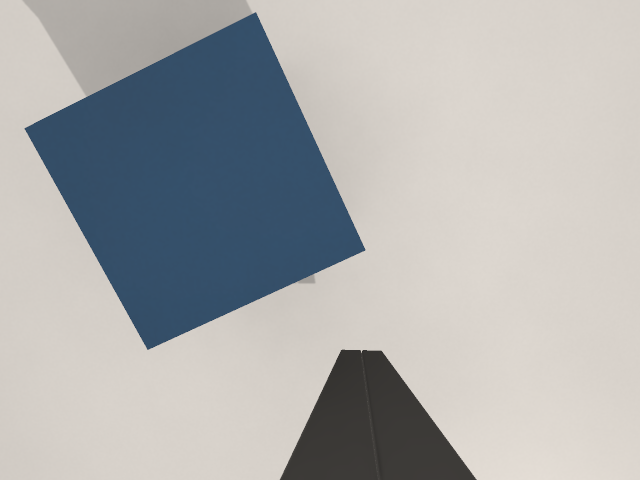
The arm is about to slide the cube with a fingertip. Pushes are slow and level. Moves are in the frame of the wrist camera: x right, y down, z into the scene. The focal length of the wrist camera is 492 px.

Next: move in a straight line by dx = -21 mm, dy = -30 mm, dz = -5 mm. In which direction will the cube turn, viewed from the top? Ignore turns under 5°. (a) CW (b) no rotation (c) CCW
b
